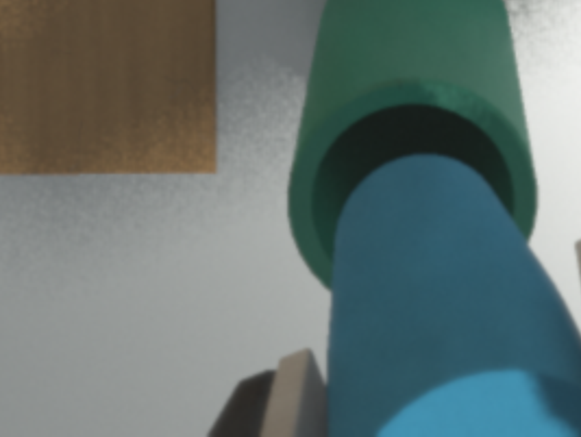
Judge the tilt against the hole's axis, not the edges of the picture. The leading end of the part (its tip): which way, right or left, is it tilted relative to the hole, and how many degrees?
Left, 7°
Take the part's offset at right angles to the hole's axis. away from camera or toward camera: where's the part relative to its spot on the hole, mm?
toward camera, 1.1 mm
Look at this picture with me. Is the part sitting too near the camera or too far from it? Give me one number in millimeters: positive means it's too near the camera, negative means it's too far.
+1.1 mm
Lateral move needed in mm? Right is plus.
-0.7 mm
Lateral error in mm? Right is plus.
0.7 mm
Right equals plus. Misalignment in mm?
0.7 mm
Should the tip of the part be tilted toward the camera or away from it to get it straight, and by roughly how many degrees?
Toward the camera, 2°
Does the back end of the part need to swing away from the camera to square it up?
Yes
